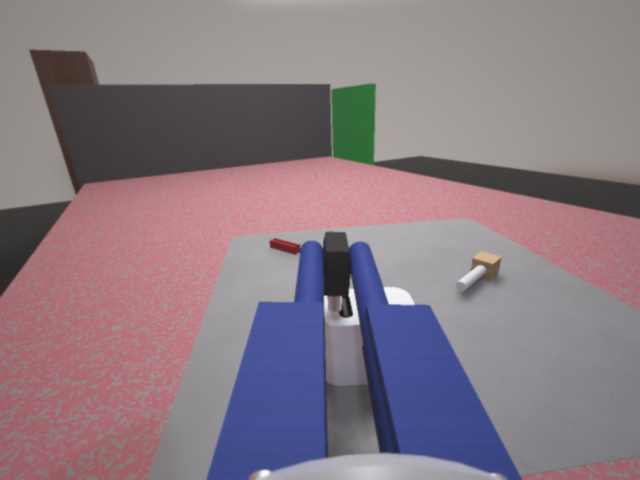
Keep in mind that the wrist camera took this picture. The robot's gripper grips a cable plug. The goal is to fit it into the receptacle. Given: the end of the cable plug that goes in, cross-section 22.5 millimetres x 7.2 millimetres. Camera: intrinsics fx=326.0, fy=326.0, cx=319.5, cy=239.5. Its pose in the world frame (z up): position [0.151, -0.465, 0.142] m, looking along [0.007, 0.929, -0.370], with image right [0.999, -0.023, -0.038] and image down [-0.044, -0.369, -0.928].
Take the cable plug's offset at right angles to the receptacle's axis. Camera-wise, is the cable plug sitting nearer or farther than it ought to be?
nearer
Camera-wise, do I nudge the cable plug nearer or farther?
farther
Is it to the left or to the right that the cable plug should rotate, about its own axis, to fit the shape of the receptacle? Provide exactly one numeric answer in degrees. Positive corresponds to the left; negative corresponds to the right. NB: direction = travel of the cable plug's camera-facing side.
-1.2
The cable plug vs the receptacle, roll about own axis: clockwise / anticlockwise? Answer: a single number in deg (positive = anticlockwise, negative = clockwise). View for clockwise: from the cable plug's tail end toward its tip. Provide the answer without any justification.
-1.2
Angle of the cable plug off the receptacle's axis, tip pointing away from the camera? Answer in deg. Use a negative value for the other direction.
1.8
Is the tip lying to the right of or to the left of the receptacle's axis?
left
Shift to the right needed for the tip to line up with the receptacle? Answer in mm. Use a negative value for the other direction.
6.0
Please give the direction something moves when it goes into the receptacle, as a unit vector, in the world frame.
[0.00, 0.00, -1.00]
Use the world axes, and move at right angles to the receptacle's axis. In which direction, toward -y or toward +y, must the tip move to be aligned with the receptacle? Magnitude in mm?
+y, 6.5 mm
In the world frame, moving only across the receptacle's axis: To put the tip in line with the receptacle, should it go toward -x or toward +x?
+x
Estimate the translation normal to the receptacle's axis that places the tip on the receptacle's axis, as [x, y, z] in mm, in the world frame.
[6.5, 6.5, 0.0]
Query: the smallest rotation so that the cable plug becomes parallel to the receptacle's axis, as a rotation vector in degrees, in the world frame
[-2, -4, 0]
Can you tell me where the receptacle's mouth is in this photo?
(344, 305)
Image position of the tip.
(333, 299)
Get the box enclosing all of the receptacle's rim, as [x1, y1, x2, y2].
[337, 295, 353, 317]
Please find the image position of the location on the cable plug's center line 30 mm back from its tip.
(336, 248)
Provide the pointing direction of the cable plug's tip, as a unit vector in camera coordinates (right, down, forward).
[-0.02, 0.92, 0.40]
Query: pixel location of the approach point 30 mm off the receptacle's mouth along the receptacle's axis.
(344, 257)
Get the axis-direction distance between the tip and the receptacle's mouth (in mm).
8.6 mm
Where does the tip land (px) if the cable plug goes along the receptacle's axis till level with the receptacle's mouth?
(334, 312)
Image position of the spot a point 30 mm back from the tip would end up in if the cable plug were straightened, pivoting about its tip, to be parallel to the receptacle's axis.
(332, 248)
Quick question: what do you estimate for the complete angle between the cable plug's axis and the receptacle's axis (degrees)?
4.1°
